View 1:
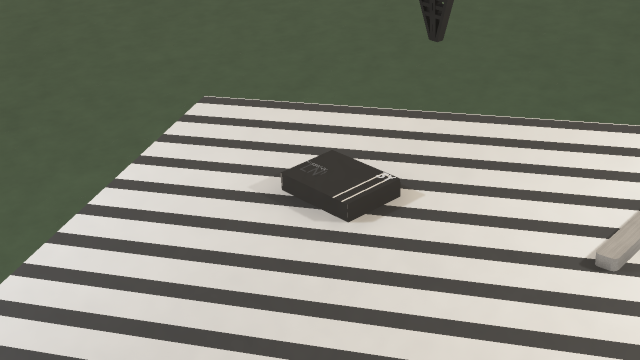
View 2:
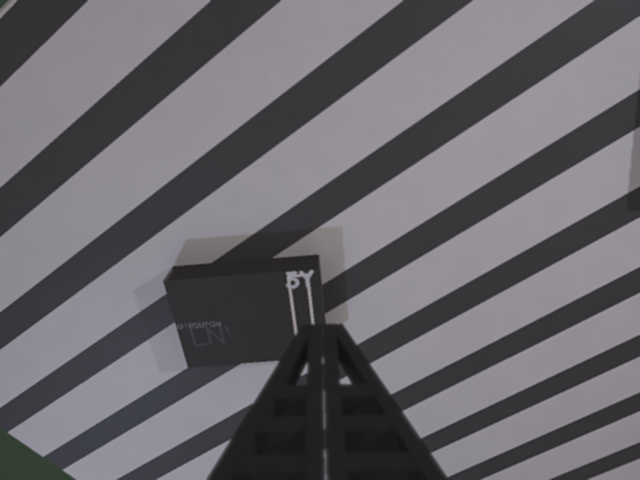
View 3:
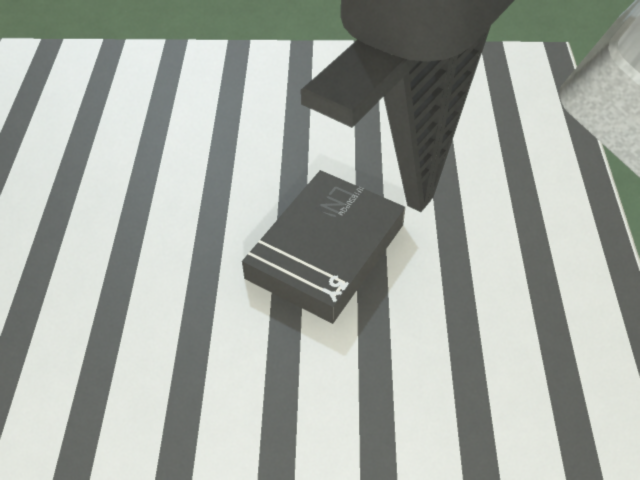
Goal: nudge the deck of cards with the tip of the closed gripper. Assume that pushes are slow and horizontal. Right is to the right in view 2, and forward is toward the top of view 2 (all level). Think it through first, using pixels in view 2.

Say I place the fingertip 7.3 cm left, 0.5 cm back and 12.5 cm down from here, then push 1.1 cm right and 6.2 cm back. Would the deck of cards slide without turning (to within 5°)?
Center of mass: (251, 312)
Path: (182, 196) to (215, 295)
Looking along the push, its line passes 1.9 cm right of the center of mass.
Pushing on the right turns it counterclockwise.
Answer: No.
